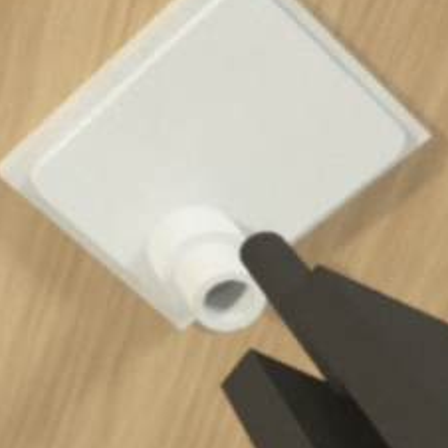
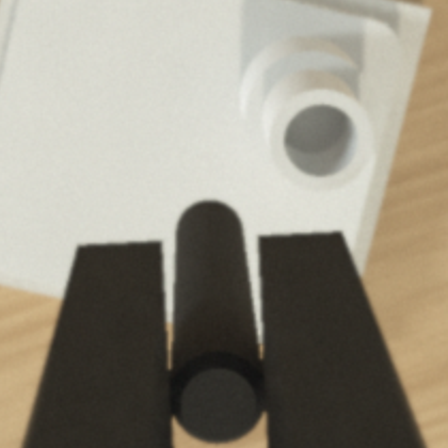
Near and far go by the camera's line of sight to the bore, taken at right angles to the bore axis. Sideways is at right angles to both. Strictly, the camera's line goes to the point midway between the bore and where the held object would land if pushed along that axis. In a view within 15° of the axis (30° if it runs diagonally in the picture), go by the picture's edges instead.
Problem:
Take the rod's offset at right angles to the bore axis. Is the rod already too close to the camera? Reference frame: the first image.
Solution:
Yes
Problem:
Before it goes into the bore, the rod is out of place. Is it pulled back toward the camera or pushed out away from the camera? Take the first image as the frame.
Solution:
Pulled back
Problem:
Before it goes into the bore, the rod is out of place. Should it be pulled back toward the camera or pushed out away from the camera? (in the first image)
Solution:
Pushed out
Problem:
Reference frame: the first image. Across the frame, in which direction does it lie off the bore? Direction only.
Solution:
right
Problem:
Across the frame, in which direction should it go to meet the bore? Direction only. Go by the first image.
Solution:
left
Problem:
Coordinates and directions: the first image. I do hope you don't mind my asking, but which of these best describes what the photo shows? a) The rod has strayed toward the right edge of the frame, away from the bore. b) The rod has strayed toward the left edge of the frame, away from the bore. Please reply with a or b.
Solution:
a
